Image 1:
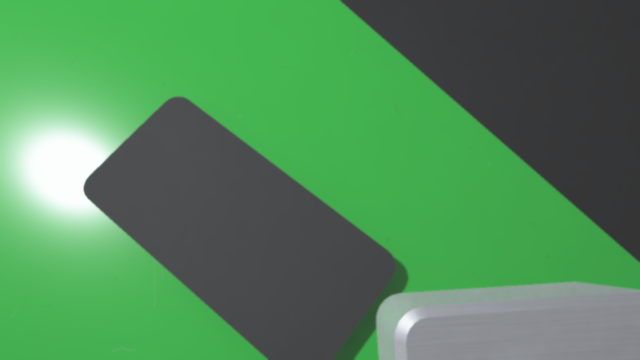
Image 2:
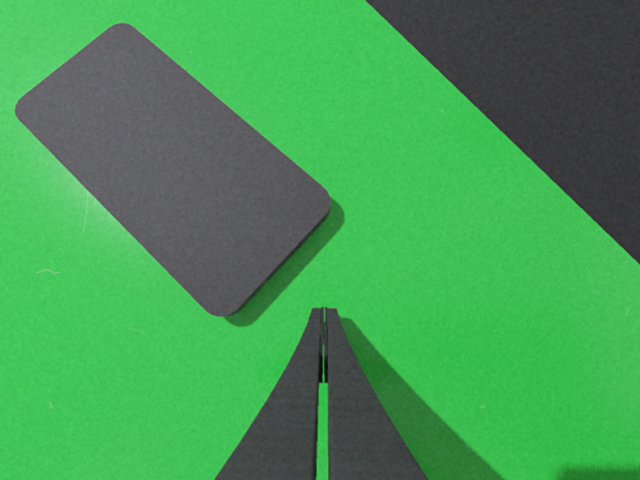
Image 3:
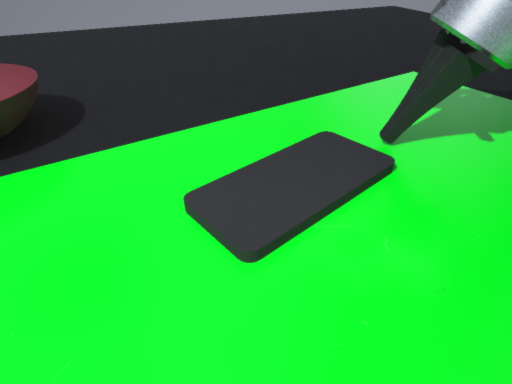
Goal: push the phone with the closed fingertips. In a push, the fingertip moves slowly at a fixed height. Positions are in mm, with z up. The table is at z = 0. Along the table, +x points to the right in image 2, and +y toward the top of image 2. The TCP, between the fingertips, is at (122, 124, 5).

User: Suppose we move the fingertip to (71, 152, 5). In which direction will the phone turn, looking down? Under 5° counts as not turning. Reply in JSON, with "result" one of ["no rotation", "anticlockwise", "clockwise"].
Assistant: {"result": "clockwise"}
